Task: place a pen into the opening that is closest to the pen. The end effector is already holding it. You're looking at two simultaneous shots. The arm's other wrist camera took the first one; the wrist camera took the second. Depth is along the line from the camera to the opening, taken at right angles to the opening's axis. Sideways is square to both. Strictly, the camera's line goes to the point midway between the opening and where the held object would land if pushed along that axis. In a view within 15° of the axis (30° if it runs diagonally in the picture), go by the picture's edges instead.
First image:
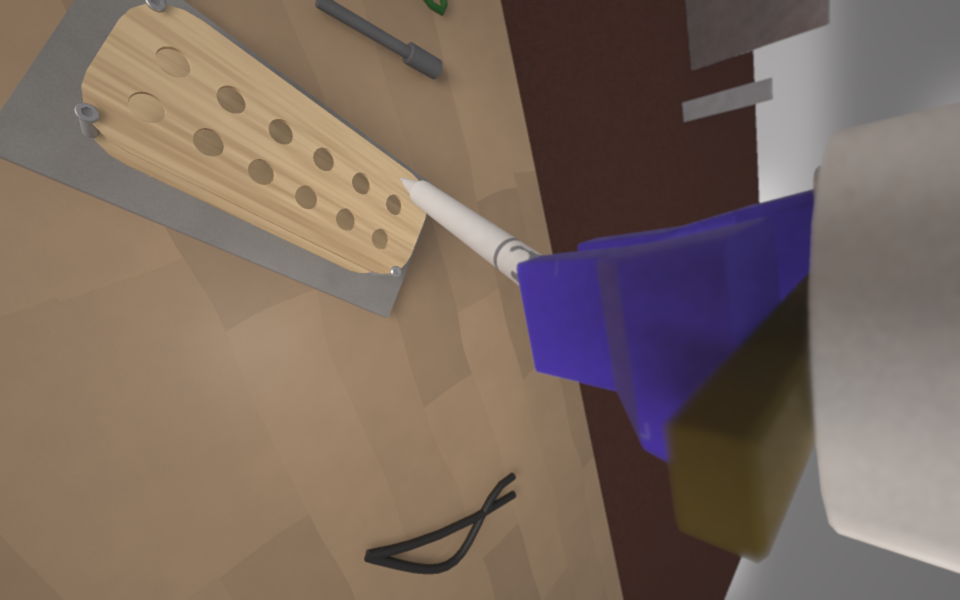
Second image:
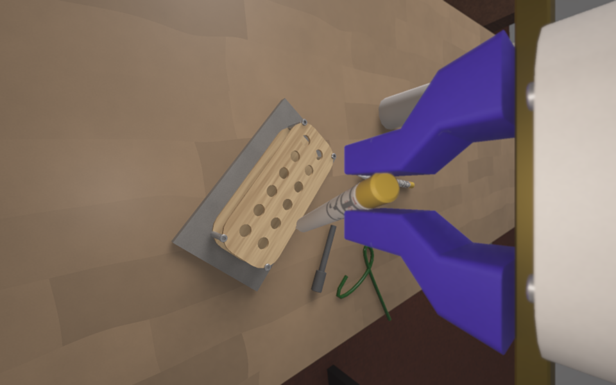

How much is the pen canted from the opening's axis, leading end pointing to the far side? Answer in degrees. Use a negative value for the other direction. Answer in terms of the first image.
18
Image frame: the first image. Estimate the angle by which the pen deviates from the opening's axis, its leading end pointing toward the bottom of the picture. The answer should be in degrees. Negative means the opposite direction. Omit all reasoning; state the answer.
-19
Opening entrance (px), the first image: [362, 183]
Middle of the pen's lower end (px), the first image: [401, 178]
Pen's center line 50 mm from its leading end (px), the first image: [451, 214]
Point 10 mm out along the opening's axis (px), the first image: [371, 180]
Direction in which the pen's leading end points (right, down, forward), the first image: [-0.50, -0.47, 0.73]
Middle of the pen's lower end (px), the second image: [296, 228]
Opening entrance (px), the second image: [275, 223]
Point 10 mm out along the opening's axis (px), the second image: [281, 224]
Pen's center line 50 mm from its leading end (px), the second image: [314, 219]
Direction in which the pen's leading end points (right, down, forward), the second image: [-0.26, 0.23, 0.94]
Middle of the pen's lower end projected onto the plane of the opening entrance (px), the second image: [272, 223]
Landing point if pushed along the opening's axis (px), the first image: [363, 190]
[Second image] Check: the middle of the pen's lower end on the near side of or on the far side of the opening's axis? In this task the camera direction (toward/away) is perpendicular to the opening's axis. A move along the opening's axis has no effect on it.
Near side
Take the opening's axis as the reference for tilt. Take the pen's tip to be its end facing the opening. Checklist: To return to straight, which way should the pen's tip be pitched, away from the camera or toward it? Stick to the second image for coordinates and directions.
The tip should be pitched 24° toward the camera.
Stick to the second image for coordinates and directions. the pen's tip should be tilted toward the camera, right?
yes
